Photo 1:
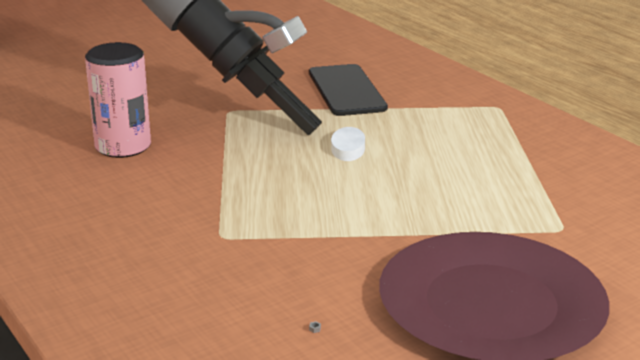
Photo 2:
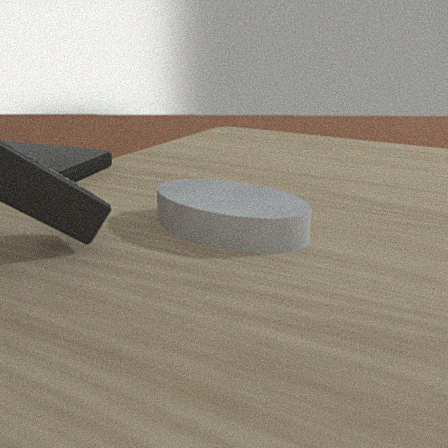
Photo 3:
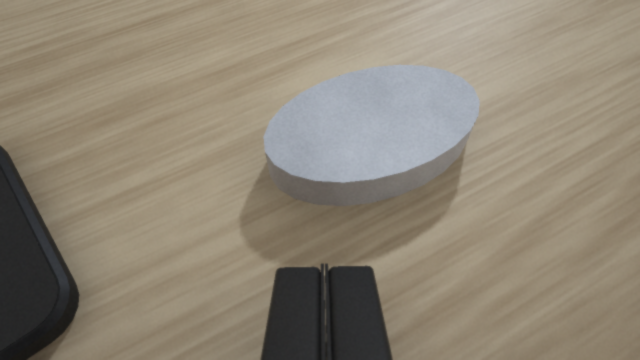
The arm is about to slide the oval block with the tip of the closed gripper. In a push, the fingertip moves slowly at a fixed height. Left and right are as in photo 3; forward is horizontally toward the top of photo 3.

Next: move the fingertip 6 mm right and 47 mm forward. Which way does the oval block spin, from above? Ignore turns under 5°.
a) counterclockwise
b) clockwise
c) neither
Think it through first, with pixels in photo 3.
The push goes from [325, 292] to [345, 138].
In photo 3, it goes mostly up.
The center of mass is at [372, 132]. Projected to the push's height, it's at [372, 127].
The push's line passes left of the center of mass.
Pushing up, left of the center of mass, turns it clockwise.
Answer: b

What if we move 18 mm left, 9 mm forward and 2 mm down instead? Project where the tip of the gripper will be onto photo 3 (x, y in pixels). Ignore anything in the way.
[255, 260]

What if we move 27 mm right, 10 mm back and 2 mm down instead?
[440, 338]
